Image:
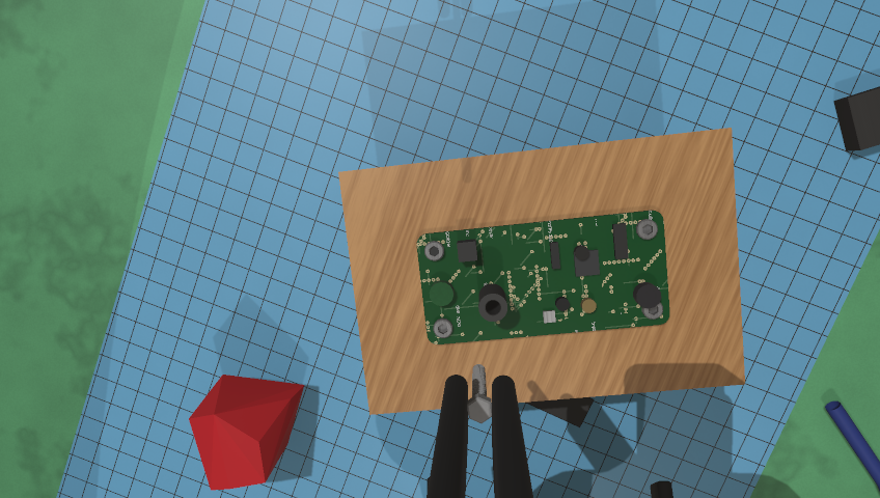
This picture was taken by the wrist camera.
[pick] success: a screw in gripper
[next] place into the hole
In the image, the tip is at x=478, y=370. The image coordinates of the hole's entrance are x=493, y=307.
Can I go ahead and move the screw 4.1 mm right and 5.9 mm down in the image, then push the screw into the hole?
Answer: Not yet. That move goes the wrong way. Shift the screw 4.1 mm right and 5.9 mm up in the image. Then push it straight in.
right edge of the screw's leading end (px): x=485, y=370
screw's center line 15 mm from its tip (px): x=479, y=393
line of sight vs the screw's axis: 18 degrees
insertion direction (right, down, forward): [0.07, -0.12, 0.99]
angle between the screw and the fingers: 1 degree
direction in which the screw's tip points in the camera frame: [0.05, -0.13, 0.99]
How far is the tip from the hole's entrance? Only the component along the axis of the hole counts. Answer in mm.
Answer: Unclear from nearly end-on: about 32 to 50 mm. A side view would help.
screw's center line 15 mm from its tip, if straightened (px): x=478, y=393
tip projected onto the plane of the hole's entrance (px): x=479, y=327
